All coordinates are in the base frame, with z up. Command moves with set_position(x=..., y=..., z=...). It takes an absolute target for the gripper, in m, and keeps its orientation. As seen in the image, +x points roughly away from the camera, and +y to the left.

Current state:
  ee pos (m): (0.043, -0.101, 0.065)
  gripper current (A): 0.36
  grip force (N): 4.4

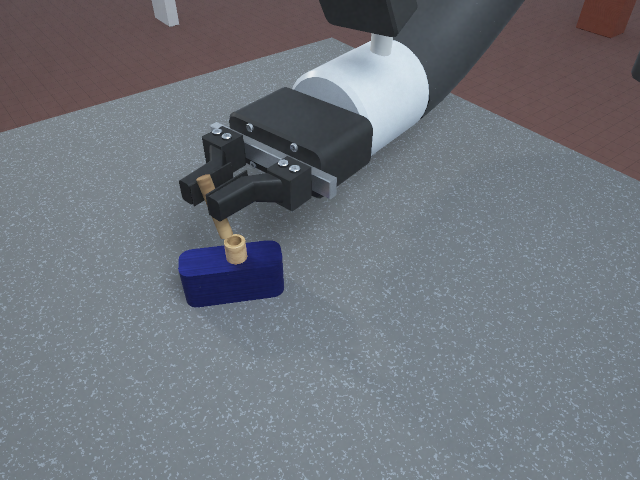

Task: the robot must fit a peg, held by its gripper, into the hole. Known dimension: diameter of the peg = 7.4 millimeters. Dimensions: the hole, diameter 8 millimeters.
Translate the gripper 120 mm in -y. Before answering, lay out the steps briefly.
Now at (0.043, -0.101, 0.065)
Move by (0.000, -0.120, 0.000)
x: 0.043 + 0.000 = 0.043
y: -0.101 - 0.120 = -0.221
z: 0.065 + 0.000 = 0.065
Answer: set_position(x=0.043, y=-0.221, z=0.065)
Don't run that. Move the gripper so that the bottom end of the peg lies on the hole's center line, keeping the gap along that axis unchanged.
set_position(x=0.043, y=-0.105, z=0.065)
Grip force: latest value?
4.4 N
